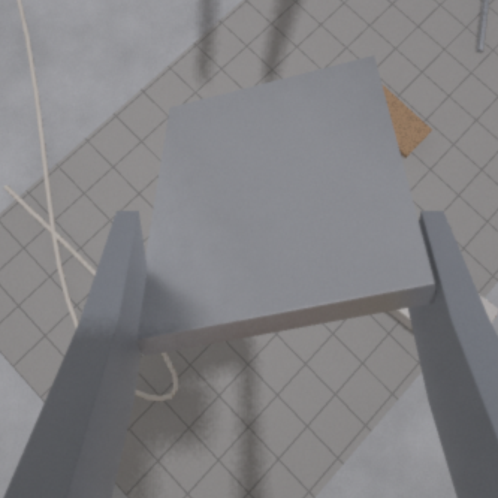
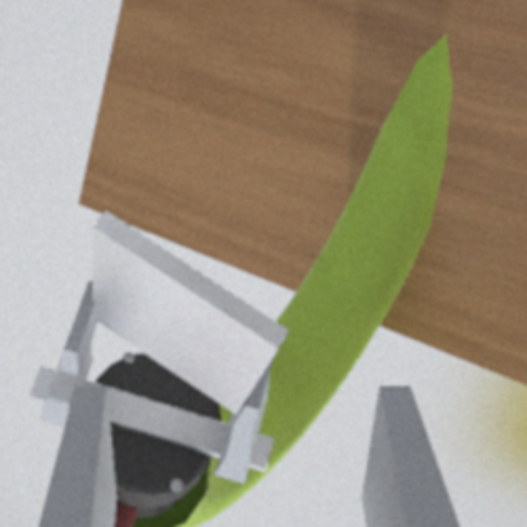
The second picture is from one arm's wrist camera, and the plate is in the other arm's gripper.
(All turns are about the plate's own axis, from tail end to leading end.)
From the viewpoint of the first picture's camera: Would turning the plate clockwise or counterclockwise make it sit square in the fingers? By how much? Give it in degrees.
17° clockwise
